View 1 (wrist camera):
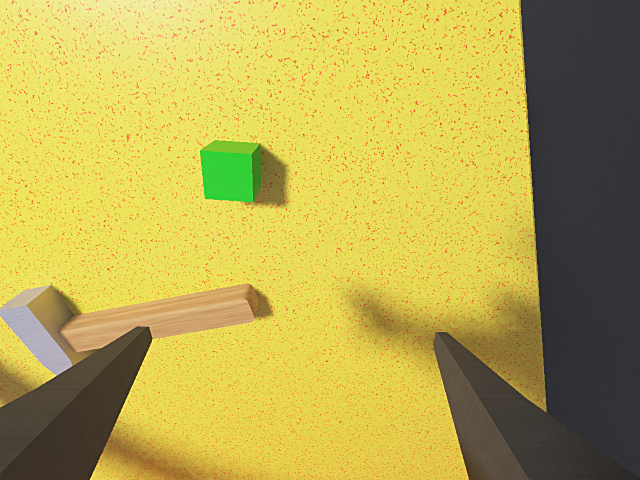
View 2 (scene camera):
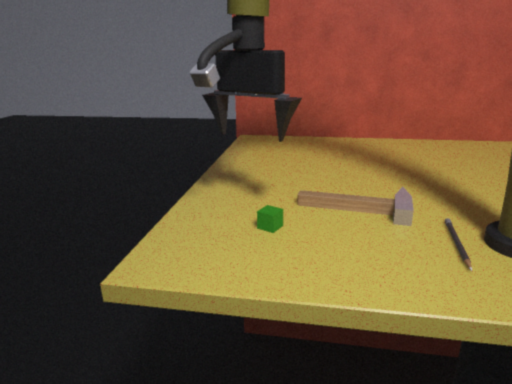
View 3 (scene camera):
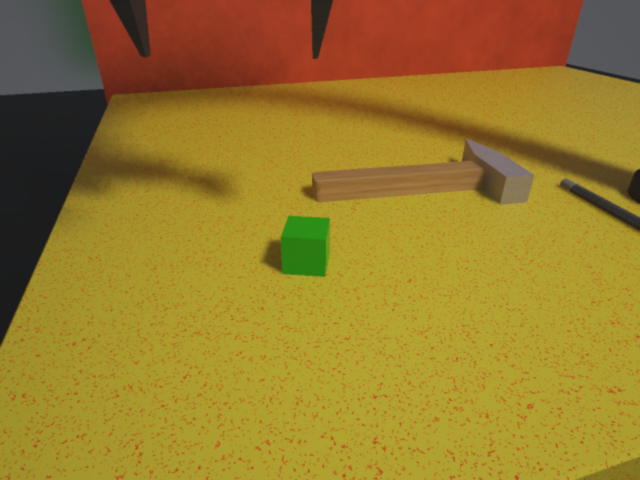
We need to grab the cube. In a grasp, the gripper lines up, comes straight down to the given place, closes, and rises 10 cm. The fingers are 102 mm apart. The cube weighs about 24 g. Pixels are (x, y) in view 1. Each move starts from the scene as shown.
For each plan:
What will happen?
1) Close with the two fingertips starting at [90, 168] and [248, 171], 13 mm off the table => A finger hits the cube on the way in.
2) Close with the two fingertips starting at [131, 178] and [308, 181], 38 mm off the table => The fingers miss it, and close on air.
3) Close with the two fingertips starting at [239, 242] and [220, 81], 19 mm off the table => It's held firmly, and lifts cleanly.
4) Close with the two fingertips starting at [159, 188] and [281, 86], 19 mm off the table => It slips out as the fingers close.
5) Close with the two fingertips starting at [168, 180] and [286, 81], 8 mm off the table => It slips out as the fingers close.
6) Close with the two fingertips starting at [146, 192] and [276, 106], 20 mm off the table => It slips out as the fingers close.
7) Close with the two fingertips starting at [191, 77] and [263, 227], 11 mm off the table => It's held firmly, and lifts cleanly.
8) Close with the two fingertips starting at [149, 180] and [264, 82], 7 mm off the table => It slips out as the fingers close.
